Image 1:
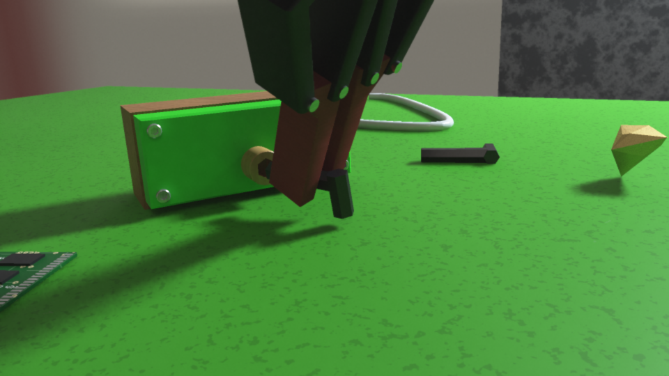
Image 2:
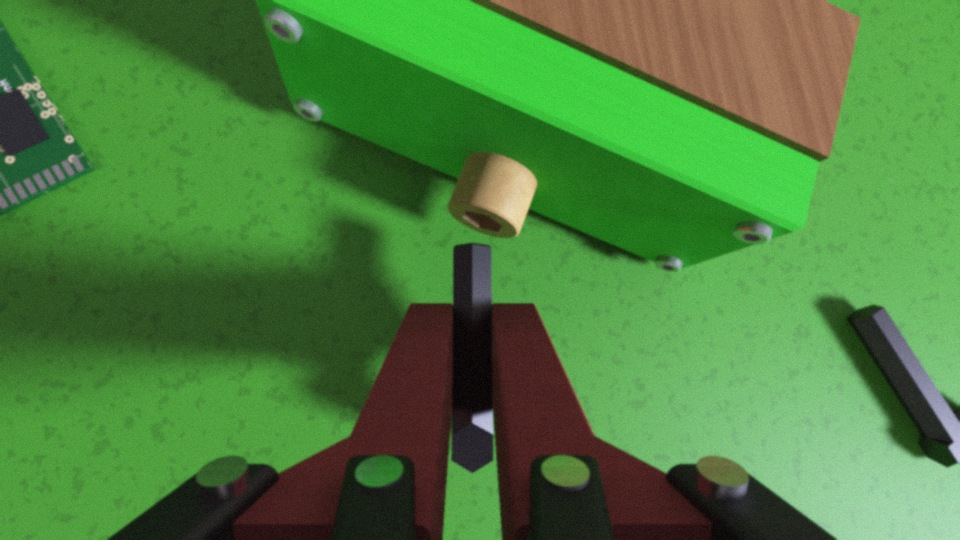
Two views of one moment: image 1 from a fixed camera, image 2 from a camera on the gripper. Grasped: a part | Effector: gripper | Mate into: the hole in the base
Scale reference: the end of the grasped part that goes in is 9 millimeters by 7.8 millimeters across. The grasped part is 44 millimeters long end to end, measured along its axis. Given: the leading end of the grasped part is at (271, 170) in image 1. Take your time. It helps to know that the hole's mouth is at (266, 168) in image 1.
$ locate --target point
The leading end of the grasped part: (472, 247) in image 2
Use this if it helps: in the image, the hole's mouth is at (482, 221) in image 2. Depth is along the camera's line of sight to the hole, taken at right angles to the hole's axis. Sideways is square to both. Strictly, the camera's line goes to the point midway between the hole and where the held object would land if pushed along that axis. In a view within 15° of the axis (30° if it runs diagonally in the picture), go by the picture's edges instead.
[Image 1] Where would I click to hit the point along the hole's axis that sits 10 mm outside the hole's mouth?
(275, 172)

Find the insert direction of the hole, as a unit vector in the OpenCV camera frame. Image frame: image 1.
[-0.47, -0.23, 0.85]

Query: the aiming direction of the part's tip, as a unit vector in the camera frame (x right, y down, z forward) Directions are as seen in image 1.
[-0.75, -0.15, 0.64]

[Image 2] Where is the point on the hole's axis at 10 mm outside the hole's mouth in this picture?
(465, 264)

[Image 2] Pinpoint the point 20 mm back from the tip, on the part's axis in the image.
(472, 343)

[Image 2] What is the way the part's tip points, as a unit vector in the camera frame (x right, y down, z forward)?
[0.00, -0.98, 0.19]

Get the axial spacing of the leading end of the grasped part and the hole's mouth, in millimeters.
6.0

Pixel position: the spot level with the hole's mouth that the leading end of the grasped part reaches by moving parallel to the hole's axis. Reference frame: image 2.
(482, 221)

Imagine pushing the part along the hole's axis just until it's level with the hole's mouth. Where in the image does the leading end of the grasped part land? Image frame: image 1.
(266, 168)

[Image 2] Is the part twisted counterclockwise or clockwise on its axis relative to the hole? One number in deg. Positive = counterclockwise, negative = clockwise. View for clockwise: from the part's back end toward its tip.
+10

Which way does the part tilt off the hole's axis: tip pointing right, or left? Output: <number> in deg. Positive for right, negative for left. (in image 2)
-21
